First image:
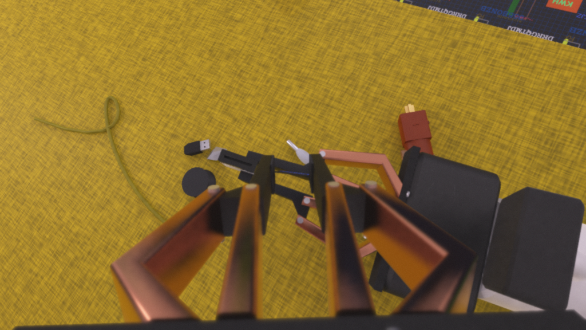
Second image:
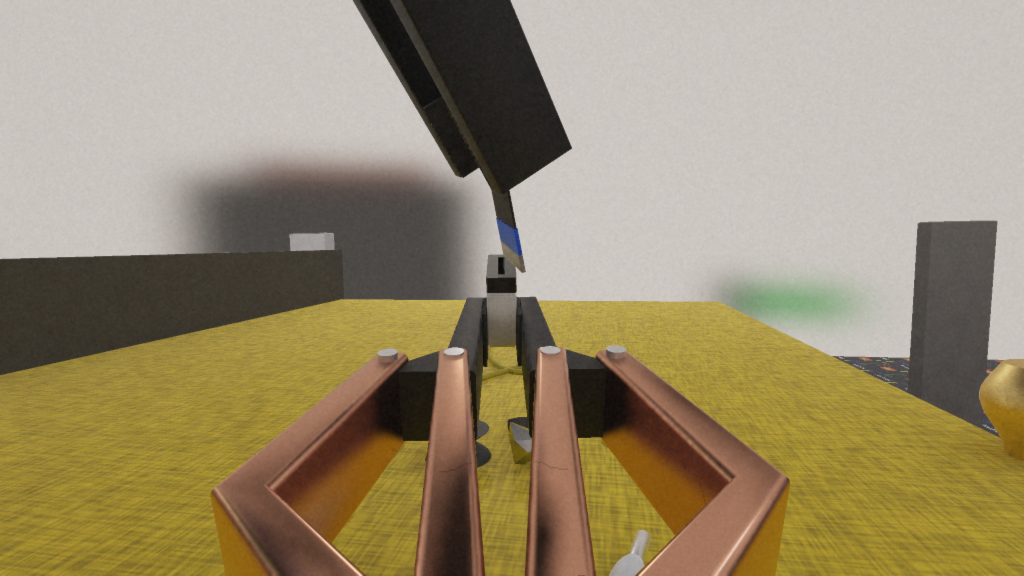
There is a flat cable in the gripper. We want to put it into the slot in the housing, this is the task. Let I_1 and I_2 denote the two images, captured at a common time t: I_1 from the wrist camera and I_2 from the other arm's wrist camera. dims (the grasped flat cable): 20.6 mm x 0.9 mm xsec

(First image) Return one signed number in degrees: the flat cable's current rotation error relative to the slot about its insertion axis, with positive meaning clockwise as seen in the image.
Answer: -11
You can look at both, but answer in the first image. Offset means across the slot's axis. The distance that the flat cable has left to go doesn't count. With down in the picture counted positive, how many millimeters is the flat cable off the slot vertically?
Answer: 11.9 mm
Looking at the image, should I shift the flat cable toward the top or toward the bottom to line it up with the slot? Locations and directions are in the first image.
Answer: Shift it toward the top of the image.
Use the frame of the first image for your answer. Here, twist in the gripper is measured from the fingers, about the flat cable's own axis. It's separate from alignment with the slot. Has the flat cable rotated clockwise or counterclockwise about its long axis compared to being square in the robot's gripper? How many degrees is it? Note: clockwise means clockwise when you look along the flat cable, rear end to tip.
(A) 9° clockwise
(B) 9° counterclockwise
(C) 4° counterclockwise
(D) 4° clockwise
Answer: A
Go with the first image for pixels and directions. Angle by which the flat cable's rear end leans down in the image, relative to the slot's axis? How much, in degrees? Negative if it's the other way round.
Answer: 10
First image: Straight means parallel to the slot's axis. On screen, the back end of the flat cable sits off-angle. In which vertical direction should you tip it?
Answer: Up
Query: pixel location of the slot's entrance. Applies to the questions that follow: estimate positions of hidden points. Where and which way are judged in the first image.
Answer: (237, 160)
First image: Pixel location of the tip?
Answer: (296, 173)
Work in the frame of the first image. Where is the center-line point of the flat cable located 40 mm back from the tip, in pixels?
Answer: (290, 173)
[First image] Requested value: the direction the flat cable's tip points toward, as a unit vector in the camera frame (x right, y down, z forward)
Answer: [0.10, 0.02, 0.99]
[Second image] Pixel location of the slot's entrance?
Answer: (501, 265)
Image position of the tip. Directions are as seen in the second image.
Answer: (513, 263)
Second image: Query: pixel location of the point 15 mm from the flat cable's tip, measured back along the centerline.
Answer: (501, 201)
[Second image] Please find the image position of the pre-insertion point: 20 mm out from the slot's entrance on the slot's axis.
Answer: (500, 205)
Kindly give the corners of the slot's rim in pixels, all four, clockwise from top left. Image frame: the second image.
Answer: (498, 257), (503, 257), (503, 274), (498, 274)
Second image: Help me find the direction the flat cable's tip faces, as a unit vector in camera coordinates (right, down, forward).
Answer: [0.19, 0.94, 0.29]
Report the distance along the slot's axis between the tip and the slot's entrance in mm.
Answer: 12.9 mm
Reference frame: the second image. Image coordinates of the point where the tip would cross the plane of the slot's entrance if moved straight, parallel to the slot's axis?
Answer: (513, 313)
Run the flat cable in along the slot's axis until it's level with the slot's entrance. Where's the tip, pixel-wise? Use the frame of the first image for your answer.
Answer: (296, 176)
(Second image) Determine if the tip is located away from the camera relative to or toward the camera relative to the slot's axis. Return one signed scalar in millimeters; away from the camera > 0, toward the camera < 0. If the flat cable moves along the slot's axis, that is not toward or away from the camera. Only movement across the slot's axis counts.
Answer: -45.2
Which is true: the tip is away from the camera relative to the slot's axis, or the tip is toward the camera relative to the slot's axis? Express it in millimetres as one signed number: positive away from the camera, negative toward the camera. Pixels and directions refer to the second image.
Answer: -45.2
